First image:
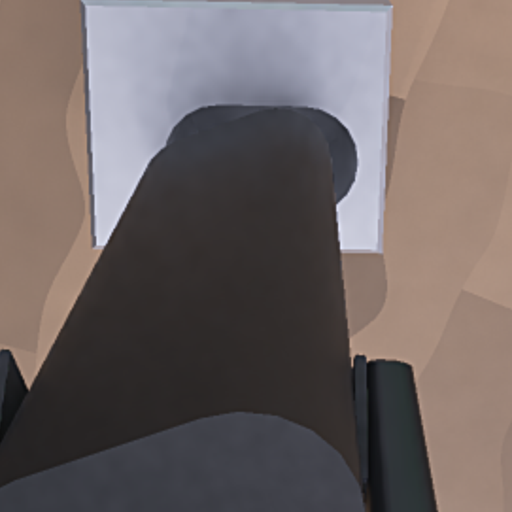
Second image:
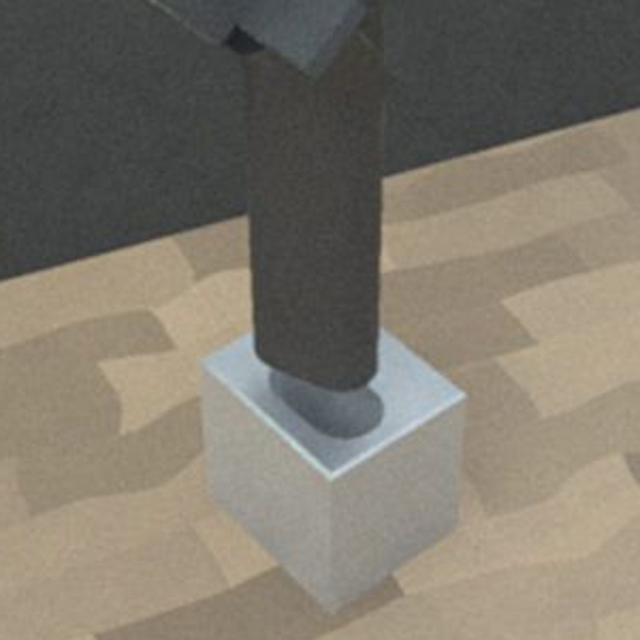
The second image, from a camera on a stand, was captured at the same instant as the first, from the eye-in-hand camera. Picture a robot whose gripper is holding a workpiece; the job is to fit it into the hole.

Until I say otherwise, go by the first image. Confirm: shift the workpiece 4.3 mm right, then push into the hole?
No. Roll the workpiece 21.0 deg clockwise, as seen from its rear end. Then make that move, and slide it straight in.
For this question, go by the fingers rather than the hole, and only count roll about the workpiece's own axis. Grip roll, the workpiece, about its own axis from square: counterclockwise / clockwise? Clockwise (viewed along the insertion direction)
counterclockwise
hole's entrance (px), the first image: [261, 161]
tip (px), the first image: [236, 176]
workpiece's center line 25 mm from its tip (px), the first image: [228, 213]
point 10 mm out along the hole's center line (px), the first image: [259, 173]
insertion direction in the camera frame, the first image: [-0.02, -0.34, 0.94]
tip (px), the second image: [315, 355]
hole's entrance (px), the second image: [326, 393]
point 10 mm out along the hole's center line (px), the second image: [325, 367]
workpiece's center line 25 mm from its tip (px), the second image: [315, 288]
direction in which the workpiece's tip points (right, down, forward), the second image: [0.01, 0.78, 0.63]
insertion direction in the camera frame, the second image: [0.01, 0.78, 0.63]
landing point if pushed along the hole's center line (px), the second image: [315, 385]
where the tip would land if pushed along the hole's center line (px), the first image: [239, 162]
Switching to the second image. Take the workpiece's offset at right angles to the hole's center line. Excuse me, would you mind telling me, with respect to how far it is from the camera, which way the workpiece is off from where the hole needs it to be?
Too far from the camera
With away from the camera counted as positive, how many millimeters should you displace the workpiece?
-3.2 mm
